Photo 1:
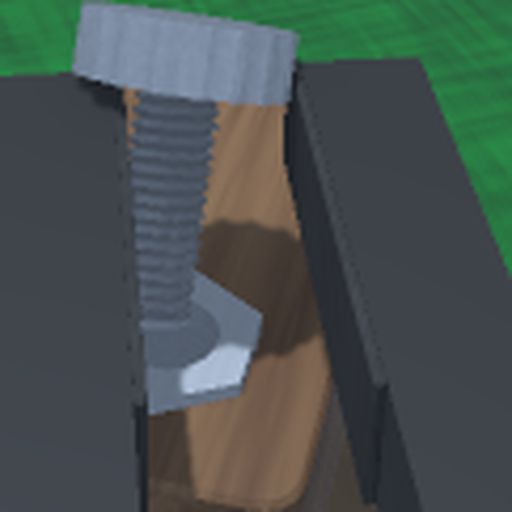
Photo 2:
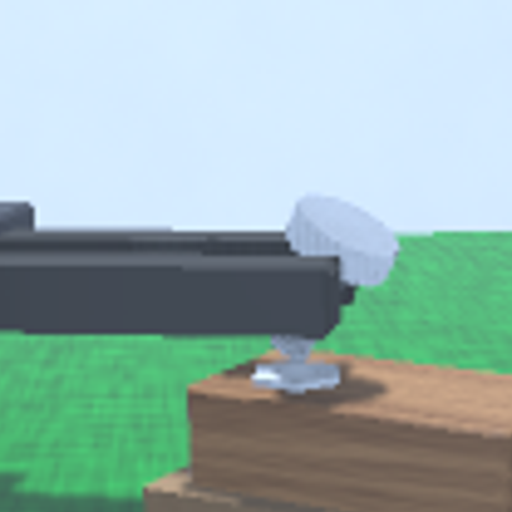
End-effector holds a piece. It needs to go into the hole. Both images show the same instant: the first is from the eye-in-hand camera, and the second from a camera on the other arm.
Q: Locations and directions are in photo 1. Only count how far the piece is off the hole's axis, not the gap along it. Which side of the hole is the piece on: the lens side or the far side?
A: the lens side

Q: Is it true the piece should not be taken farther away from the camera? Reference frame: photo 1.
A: No

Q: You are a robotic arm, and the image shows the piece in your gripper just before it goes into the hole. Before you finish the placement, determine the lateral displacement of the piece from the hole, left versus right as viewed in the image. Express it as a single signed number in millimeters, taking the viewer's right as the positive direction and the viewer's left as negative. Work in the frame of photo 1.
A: -2 mm

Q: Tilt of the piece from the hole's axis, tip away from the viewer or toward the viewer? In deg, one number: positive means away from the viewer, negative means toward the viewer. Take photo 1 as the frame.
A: -28

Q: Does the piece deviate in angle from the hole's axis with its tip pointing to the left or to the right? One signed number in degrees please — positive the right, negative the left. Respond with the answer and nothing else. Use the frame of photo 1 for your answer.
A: -9
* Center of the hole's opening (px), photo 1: (170, 333)
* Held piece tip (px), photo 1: (145, 316)
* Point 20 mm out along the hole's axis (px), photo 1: (170, 148)
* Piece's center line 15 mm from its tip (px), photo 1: (171, 144)
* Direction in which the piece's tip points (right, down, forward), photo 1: [-0.15, 0.99, -0.05]
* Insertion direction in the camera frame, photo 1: [-0.03, 0.90, 0.43]
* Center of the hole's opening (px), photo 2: (296, 371)
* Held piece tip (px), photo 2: (289, 347)
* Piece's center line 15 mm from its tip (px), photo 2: (323, 279)
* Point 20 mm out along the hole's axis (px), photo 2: (295, 259)
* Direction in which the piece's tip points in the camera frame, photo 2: [-0.43, 0.75, 0.50]
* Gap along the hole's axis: 4 mm
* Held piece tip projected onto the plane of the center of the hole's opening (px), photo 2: (289, 367)
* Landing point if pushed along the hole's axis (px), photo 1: (145, 348)

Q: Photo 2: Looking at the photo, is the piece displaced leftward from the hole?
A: Yes

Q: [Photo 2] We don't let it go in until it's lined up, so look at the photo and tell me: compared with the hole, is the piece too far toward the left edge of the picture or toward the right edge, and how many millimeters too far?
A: Toward the left edge, 1 mm

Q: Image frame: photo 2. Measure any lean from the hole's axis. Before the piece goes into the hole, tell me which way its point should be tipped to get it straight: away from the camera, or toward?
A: Toward

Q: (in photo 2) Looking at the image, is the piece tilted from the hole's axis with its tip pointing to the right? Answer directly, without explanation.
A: No

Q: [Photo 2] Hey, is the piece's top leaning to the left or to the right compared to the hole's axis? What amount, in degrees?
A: 24 degrees right
